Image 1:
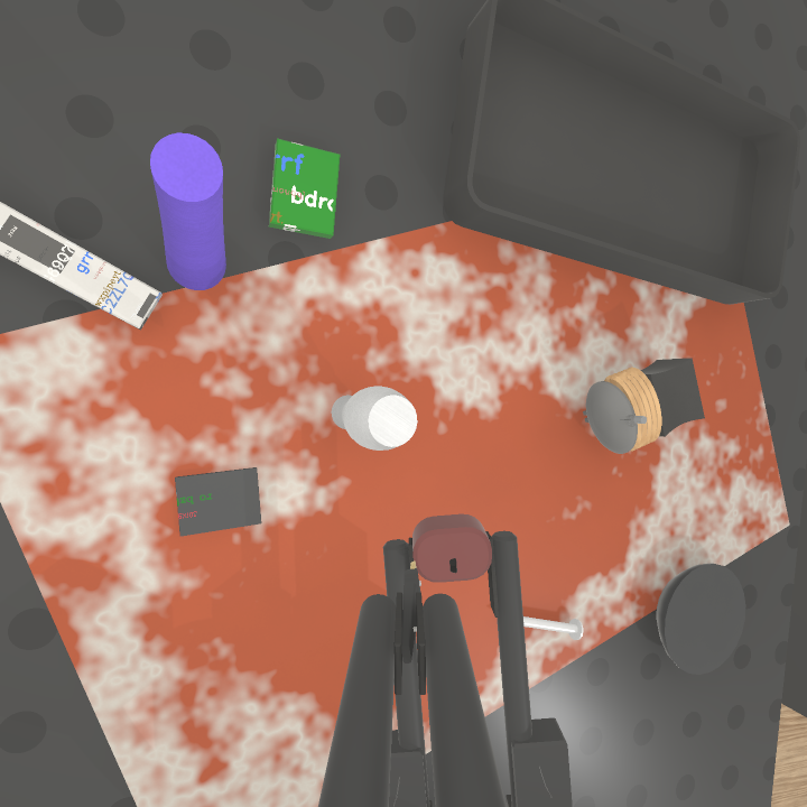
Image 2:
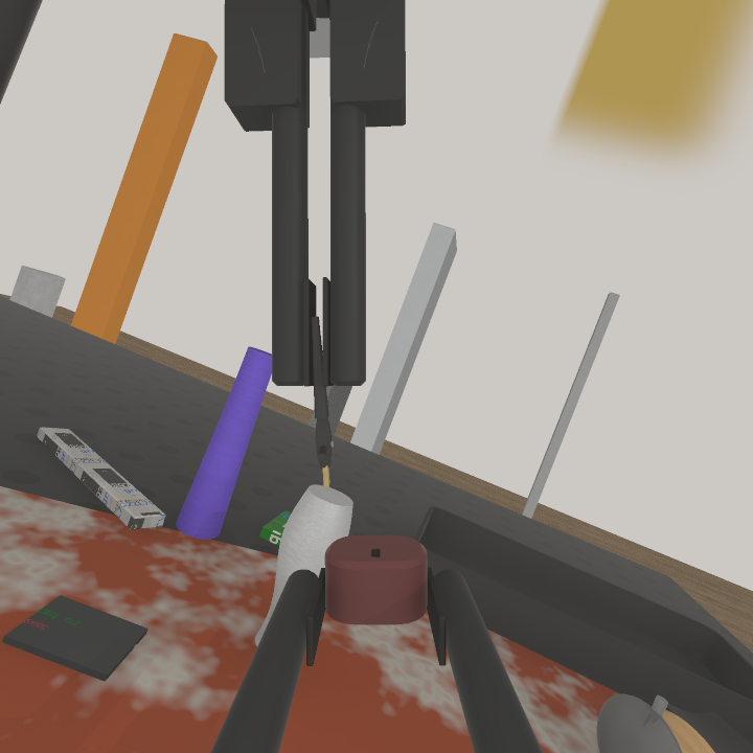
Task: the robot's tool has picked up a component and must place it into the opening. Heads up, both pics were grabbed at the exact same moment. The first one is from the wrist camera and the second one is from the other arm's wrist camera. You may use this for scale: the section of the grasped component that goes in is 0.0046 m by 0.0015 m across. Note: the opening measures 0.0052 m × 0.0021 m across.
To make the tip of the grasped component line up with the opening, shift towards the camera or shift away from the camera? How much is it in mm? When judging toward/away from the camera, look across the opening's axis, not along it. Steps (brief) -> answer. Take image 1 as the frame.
Image 1: tip at (413, 567), opening at (453, 565)
Image 2: tip at (326, 485), opening at (375, 552)
Let g be the gap along the axis, d the offset away from image 1's camera, and s the offset to the right in image 1
s ≈ -13.0 mm
In image 1 it looks -2.1 mm out along the axis: 0.4 g + 0.91 d + 0.08 s = -2.1
In image 2 it looks 17.7 mm out along the axis: 0.91 g - 0.41 d + 0.03 s = 17.7
Solving: g = 16.2 mm, d = -8.3 mm
Answer: Away, 8.3 mm
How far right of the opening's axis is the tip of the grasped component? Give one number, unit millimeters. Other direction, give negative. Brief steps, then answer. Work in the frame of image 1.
Tip at (413, 567), opening at (453, 565)
Gap along the axis ≈ 16.1 mm
Pushed straight in, it lands at (412, 548)
Its miss has a component of 37.4 px left
Scale that way ≈ 2.87 px/mm
Offset = 37.4 / 2.87 = 13.0 mm
Answer: -13.0
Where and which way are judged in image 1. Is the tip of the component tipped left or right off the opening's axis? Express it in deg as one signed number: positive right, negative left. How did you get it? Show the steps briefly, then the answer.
Tip at (413, 567)
30 mm back along its center line: (409, 616)
If it were straight, that would be at (416, 615)
The difference has a component of 6.8 px left
At about 3.86 px/mm, that's 6.8 / 3.86 = 1.8 mm
Its back end leans asin(1.8 / 30) = 3° that way, so its tip points right
Answer: 3
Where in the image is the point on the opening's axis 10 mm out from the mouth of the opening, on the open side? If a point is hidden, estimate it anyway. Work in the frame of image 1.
(456, 578)
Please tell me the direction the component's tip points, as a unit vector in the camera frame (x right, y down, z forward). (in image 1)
[0.06, -0.11, 0.99]
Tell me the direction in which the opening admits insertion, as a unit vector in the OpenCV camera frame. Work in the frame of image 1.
[0.00, -0.10, 0.99]
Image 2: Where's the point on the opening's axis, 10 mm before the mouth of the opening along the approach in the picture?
(375, 516)
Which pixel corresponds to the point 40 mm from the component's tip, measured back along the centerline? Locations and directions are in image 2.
(316, 341)
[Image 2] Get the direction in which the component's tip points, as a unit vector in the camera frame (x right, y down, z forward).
[0.06, 1.00, 0.08]
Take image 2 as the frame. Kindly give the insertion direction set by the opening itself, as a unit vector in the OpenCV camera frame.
[0.00, 1.00, 0.07]
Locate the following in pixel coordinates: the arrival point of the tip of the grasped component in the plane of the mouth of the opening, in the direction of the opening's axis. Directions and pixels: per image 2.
(327, 541)
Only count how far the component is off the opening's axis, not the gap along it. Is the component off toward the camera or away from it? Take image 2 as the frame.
away
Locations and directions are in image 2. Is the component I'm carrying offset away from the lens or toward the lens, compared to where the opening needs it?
It's offset away from the lens.
